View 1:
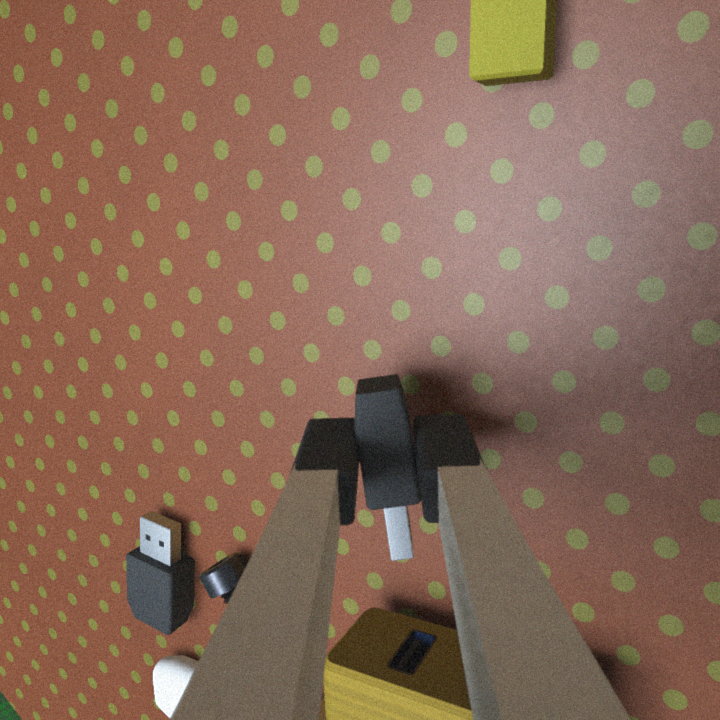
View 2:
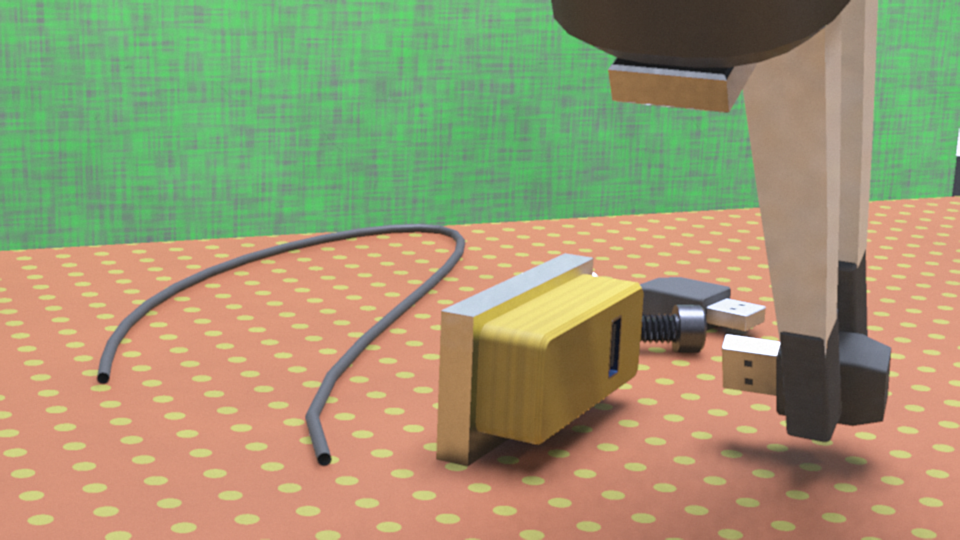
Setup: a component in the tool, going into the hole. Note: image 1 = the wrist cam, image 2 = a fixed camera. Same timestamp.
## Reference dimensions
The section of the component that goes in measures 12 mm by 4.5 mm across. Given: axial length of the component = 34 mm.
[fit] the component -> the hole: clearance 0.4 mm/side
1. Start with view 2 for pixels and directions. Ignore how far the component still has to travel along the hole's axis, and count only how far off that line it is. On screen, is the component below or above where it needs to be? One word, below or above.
above
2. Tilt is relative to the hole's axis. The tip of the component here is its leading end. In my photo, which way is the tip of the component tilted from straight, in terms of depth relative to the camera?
Toward the camera
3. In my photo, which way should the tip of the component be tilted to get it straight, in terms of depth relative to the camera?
Away from the camera
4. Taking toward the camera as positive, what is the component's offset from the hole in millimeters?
-1 mm
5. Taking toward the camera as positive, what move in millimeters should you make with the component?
1 mm
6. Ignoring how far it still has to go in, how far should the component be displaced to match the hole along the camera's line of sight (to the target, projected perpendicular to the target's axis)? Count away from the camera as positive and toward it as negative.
-1 mm
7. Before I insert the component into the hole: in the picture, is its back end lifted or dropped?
Lifted
